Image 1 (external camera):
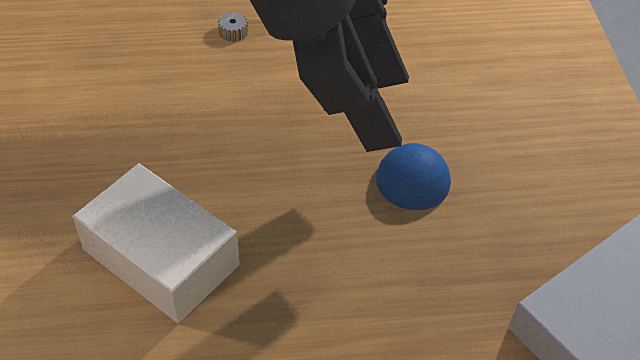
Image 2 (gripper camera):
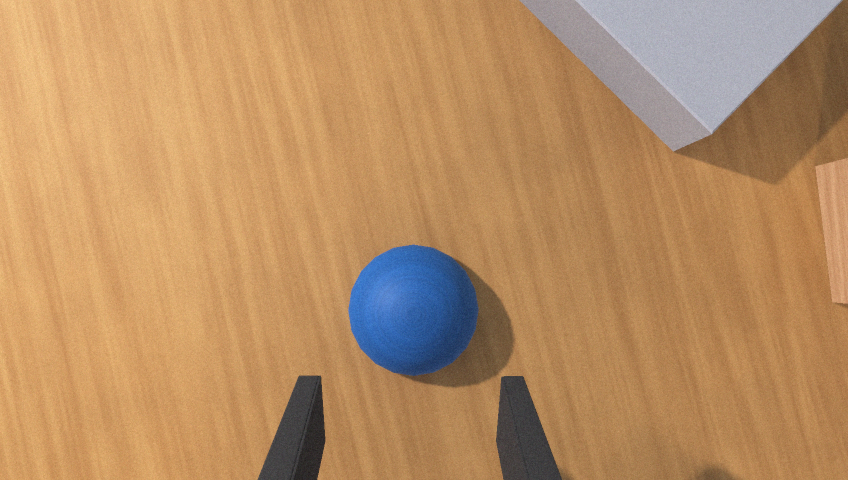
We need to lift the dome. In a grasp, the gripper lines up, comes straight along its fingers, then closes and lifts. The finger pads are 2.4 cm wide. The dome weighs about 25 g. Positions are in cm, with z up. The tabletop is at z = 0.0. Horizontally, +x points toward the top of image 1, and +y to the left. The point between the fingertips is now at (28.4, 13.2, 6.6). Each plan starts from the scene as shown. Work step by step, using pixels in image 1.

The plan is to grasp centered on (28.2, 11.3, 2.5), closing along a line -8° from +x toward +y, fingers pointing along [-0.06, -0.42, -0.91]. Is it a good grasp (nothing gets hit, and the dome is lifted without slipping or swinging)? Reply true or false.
Open fingertips: (406, 184) and (412, 129)
Their height above the table: 2.5 cm
Way in: clear.
The fingers overlap it by 0.2 cm from their tips.
They meet a corner or a slope.
That's too steep for friction to hold.
Answer: false

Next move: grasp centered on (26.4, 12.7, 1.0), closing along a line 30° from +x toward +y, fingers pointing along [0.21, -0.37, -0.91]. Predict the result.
Open fingertips: (369, 164) and (410, 215)
Their height above the table: 1.0 cm
Way in: clear.
The fingers overlap it by 0.7 cm from their tips.
They meet a corner or a slope.
That's too steep for friction to hold.
Answer: It slips out as the fingers close.

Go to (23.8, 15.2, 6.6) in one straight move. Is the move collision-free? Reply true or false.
Path of the gripper's tip: (388, 113) to (360, 165)
Height above the table: 6.6 cm to 6.6 cm
Nothing is in the way.
Answer: true
